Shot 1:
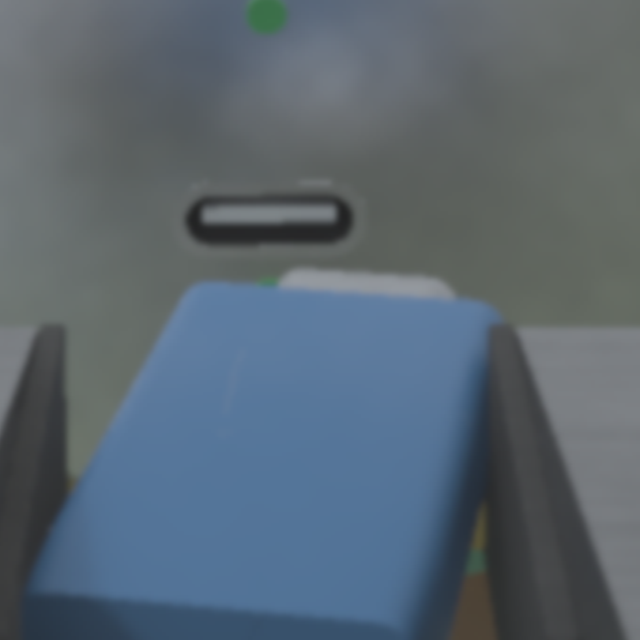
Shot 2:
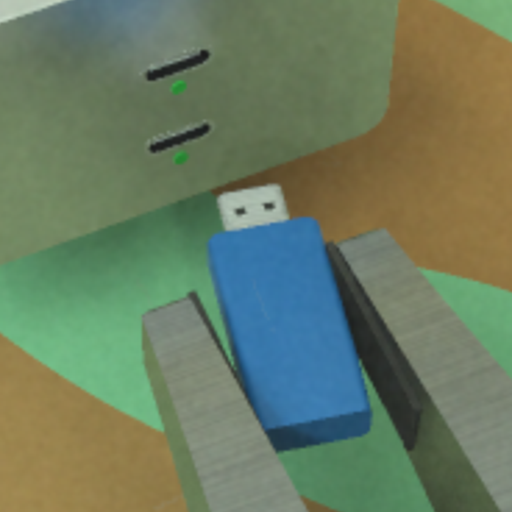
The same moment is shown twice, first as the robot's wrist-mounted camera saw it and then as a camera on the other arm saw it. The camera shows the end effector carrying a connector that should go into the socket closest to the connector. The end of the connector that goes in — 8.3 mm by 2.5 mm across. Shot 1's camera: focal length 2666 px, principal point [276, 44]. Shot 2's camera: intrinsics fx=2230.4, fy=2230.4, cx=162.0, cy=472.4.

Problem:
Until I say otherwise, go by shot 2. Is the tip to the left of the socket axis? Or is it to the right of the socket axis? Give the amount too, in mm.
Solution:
4.5 mm right
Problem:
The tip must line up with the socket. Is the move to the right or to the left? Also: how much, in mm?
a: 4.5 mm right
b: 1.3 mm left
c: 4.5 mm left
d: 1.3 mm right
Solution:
c
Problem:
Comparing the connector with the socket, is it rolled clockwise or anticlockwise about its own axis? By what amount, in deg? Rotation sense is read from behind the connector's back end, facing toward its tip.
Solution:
1° clockwise
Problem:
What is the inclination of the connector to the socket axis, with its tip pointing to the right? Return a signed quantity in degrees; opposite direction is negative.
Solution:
10
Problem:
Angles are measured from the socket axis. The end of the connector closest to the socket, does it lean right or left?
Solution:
It leans right.
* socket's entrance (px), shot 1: [269, 220]
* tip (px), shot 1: [366, 296]
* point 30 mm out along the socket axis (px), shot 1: [267, 491]
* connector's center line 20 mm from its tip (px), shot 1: [290, 491]
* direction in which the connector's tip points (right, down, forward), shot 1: [0.18, -0.29, 0.94]
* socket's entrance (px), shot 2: [179, 137]
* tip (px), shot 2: [248, 193]
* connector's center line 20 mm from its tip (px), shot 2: [285, 326]
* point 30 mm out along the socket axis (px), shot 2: [274, 322]
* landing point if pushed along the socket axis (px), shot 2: [212, 123]
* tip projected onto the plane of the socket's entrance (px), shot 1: [359, 206]
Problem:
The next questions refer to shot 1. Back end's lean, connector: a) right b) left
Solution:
b
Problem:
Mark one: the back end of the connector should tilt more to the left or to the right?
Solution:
right
